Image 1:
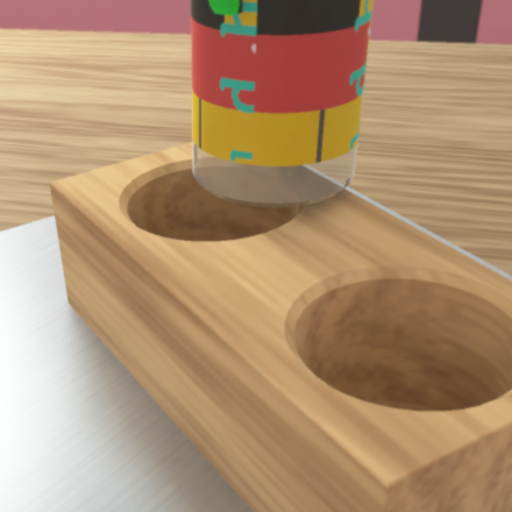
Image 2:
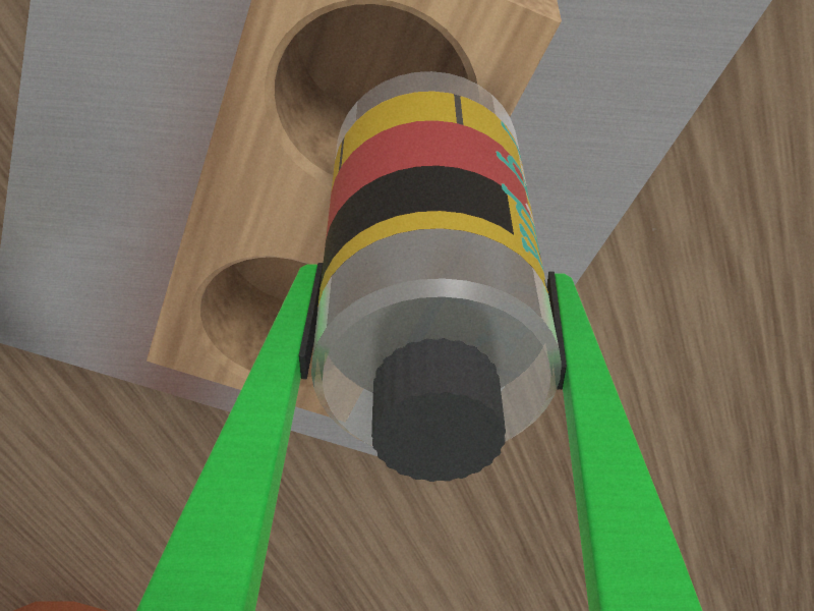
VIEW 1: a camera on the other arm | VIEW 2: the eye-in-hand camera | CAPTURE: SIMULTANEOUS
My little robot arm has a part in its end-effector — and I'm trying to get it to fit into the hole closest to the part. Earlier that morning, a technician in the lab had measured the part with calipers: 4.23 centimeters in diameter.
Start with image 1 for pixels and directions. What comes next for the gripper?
Tilt the part's tail end 2.5° towards the camera, pivoting on its leading end. Move the part 1.60 cm left and 0.48 cm towards the camera. Then push it straight in.
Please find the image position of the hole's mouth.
x=212, y=195
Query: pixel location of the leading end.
x=272, y=177
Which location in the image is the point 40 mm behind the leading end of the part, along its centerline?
x=280, y=19
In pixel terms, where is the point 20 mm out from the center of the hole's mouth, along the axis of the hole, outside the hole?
x=210, y=122
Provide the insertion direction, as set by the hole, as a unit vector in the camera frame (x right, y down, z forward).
[0.06, 0.80, 0.59]
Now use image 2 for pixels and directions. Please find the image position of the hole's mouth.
x=371, y=105
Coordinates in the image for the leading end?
x=426, y=152
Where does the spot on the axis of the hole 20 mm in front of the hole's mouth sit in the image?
x=364, y=149
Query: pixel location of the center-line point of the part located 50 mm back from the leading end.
x=432, y=285
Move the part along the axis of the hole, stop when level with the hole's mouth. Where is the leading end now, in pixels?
x=427, y=146
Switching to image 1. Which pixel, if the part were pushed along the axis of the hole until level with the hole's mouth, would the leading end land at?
x=272, y=186
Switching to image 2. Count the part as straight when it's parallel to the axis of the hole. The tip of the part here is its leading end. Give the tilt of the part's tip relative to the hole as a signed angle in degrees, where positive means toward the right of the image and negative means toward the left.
-3.0°
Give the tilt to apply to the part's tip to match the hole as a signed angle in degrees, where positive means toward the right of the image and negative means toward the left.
+3.0°
